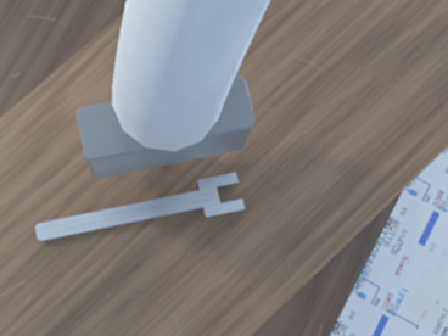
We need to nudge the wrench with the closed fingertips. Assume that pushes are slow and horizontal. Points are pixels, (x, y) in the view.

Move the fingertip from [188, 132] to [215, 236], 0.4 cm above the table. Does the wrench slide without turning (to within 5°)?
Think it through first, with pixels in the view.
In the view, it goes mostly down.
The center of mass is at [148, 210].
The push's line passes right of the center of mass.
Pushing down, right of the center of mass, turns it clockwise.
Answer: No
